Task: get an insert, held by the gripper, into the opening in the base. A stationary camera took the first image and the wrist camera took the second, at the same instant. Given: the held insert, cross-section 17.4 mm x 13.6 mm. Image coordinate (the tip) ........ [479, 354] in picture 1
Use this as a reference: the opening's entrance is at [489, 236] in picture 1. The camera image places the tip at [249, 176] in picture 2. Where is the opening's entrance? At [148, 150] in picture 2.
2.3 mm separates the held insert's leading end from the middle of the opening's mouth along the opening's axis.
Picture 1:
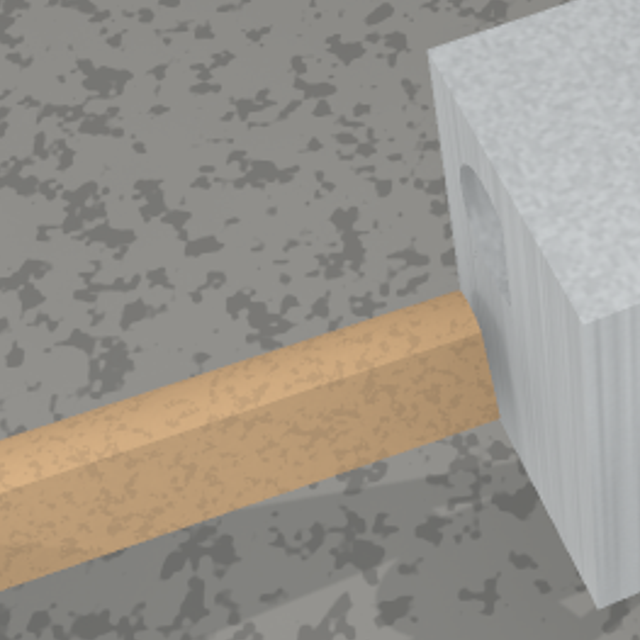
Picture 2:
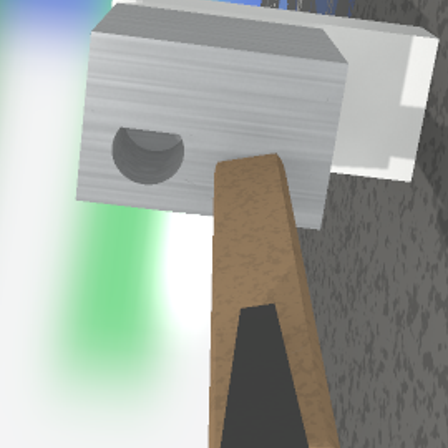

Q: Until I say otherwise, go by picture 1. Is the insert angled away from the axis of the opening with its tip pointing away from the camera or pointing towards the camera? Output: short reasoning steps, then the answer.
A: If it were straight, the insert would be seen about 80° from end-on
It's seen about 82° from end-on
Its rear end leans 82 - 80 = 2° away from the camera, so its tip points towards the camera
So: towards
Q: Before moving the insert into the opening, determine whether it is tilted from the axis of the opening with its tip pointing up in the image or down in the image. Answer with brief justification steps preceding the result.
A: Tip at [479, 354]
50 mm back along its center line: [94, 483]
If it were straight, that would be at [99, 498]
The difference has a component of 15.5 px up in the image
At about 8.2 px/mm, that's 15.5 / 8.2 = 1.9 mm
Its rear end leans asin(1.9 / 50) = 2° that way, so its tip points down in the image
So: down
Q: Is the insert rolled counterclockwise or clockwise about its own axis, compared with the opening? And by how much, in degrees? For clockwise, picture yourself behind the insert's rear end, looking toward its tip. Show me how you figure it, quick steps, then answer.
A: Across its tip, its midline runs from [467, 301] to [490, 405]
Matched to the opening, that would run from [473, 314] to [484, 392]
So it's rolled about 17° counterclockwise
So: 17° counterclockwise
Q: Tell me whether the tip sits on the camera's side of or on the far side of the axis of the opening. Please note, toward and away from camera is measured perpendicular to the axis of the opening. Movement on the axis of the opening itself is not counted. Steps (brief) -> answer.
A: Picture 1: tip at [479, 354], opening at [489, 236]
Picture 2: tip at [249, 176], opening at [148, 150]
Let g be the gap along the axis, d the offset away from picture 1's camera, and s the offset downward in picture 1
s ≈ 13.1 mm
In picture 1 it looks 6.5 mm out along the axis: 0.98 g + 0.19 d - 0.01 s = 6.5
In picture 2 it looks 25.5 mm across the axis (right is positive): 0.88 d + 0.47 s = 25.5
Solving: g = 2.5 mm, d = 22.0 mm
So: far side
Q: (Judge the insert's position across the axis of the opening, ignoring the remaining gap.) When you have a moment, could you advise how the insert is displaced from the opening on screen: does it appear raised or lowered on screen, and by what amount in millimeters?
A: Lowered, 13.1 mm
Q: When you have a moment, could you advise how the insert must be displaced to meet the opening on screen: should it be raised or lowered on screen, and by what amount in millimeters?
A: Raised, 13.1 mm
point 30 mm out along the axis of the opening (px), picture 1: [243, 325]
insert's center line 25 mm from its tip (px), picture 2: [254, 224]
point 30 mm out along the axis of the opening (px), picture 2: [134, 199]
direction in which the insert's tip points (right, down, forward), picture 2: [0.01, -0.27, 0.96]
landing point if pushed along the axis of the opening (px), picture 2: [249, 172]
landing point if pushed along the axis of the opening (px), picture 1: [496, 348]
